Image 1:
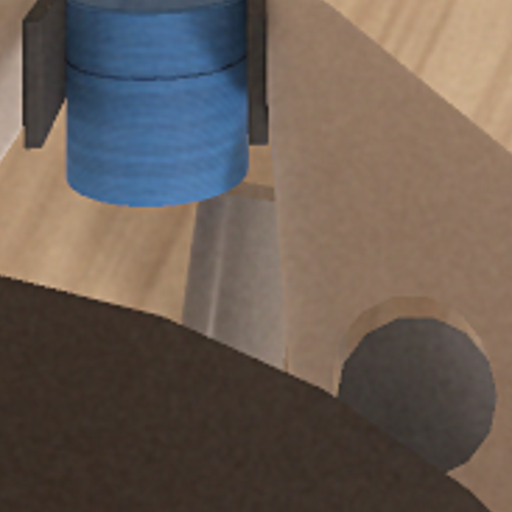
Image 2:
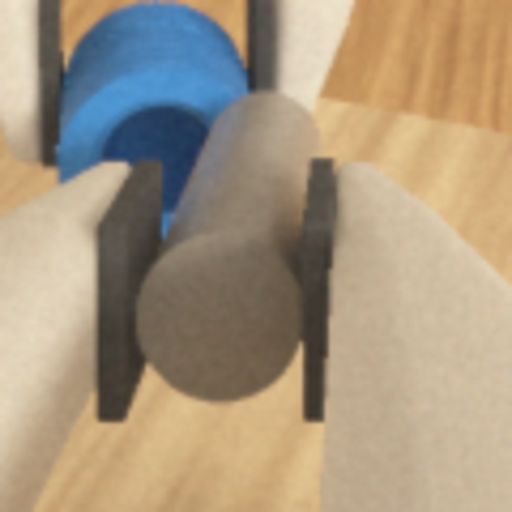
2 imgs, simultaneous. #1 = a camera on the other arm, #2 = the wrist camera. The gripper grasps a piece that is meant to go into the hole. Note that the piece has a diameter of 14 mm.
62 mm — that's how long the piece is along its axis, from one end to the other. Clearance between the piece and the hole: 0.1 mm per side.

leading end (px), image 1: (251,190)
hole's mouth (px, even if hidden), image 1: (157,169)
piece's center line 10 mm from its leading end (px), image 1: (240,273)
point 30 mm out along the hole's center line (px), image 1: (158,399)
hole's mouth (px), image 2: (159,165)
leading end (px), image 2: (265,149)
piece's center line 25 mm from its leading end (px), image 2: (251,202)
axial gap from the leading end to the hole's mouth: 2 mm
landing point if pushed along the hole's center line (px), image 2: (263,141)
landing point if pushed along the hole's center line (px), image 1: (251,174)
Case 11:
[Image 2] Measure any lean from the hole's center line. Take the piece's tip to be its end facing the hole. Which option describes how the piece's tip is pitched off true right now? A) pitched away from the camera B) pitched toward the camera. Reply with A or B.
A
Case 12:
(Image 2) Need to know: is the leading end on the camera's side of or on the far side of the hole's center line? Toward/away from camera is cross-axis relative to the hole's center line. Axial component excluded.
camera's side
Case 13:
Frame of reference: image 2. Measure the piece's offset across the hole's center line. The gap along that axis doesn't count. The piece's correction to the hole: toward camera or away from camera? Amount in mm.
Away from camera, 1 mm.
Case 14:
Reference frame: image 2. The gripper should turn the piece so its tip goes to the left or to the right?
So the tip goes to the left.
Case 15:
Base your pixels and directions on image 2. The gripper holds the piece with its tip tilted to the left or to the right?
The tip is tilted to the right.
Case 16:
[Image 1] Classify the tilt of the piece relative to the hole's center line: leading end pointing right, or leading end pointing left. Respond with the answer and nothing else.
right
